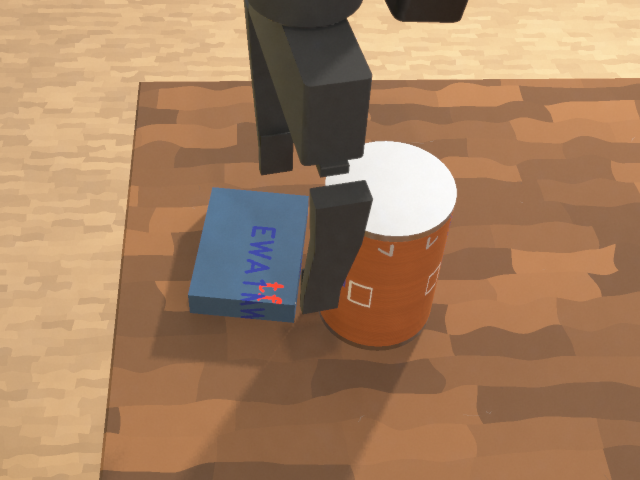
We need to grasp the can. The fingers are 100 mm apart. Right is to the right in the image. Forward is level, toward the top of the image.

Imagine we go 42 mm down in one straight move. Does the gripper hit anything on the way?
No.
